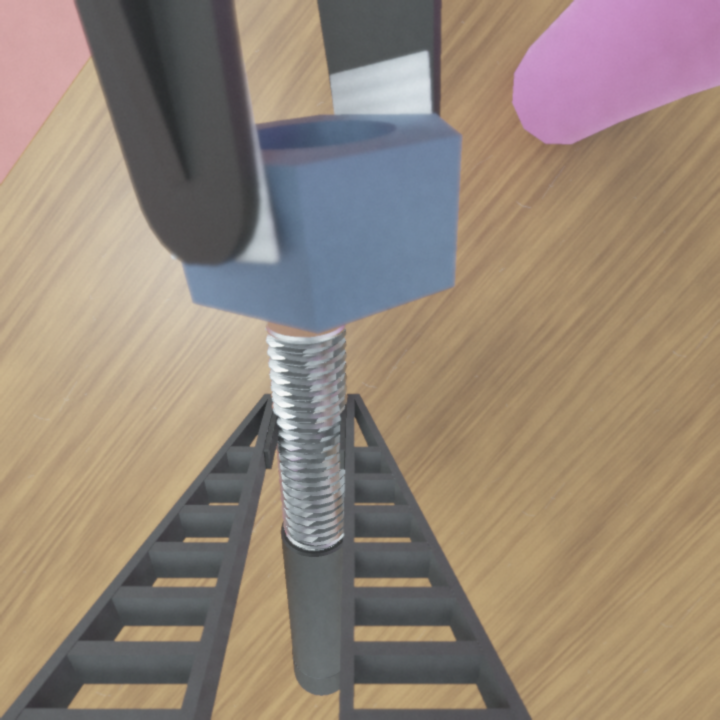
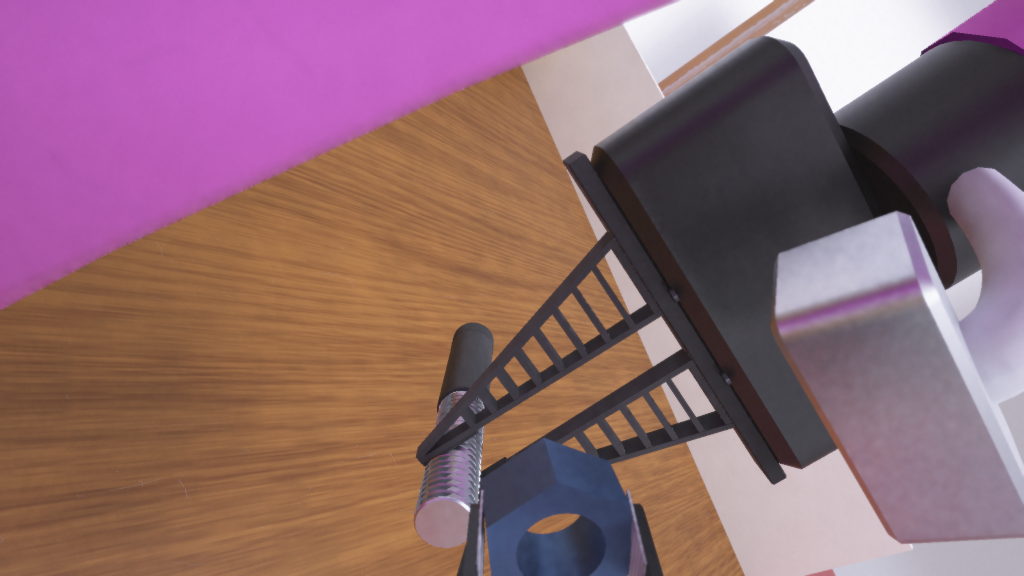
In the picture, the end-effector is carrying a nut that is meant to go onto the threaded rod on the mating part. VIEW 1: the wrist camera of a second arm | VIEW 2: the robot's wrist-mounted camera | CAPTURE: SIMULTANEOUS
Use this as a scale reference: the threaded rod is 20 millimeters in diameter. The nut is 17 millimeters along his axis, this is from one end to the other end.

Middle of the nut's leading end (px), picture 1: (326, 267)
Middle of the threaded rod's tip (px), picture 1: (305, 321)
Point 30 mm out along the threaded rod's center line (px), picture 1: (299, 191)
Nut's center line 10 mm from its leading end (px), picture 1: (318, 193)
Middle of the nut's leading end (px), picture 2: (547, 500)
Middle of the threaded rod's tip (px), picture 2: (444, 524)
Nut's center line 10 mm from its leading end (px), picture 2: (555, 529)
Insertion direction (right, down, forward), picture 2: [0.00, -0.32, 0.95]
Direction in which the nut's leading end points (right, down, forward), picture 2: [-0.12, -0.31, 0.94]
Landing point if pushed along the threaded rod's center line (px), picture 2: (542, 441)
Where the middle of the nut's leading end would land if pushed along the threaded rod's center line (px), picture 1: (330, 421)
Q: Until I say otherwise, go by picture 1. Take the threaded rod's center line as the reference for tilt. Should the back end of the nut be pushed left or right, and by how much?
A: Right, 4°
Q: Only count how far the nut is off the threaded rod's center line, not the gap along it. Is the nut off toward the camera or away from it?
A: toward
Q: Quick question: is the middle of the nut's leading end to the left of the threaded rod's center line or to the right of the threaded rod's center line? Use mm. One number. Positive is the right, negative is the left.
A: 4.0
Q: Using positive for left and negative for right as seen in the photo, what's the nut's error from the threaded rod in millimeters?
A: -4.0 mm
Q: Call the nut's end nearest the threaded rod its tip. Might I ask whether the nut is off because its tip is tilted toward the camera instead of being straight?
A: No
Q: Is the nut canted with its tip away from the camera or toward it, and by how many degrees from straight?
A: Tip away from the camera, 5°
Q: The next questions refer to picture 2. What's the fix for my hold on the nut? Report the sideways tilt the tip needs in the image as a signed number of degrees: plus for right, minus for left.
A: 7°
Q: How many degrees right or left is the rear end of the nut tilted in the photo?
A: 7° right.
